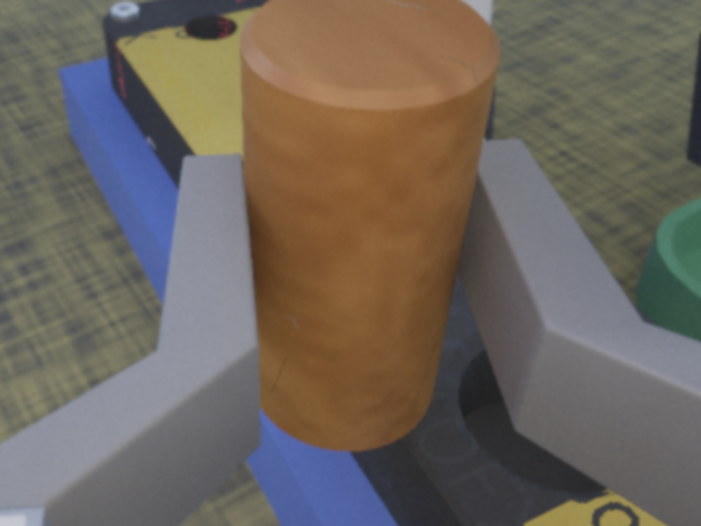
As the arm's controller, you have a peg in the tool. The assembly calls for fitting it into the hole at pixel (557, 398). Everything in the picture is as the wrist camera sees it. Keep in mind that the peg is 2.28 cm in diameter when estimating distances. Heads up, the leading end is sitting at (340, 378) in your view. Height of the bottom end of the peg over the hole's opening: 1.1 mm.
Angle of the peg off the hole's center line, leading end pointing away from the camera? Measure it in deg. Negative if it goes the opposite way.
0
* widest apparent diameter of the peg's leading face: 166 px
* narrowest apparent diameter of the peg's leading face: 130 px
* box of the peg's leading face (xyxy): [258, 317, 423, 448]
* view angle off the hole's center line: 41°
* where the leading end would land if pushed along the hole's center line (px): (339, 383)
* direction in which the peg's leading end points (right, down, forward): [0.02, 0.76, 0.65]

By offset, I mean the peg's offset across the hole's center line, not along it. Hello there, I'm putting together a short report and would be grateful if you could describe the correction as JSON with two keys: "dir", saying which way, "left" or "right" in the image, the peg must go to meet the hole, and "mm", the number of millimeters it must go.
{"dir": "right", "mm": 26}

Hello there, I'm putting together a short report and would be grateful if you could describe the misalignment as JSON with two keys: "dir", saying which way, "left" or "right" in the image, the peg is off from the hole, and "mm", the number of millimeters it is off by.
{"dir": "left", "mm": 26}

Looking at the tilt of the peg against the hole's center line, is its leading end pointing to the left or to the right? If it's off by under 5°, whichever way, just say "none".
none
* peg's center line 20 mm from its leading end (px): (349, 262)
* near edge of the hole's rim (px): (550, 478)
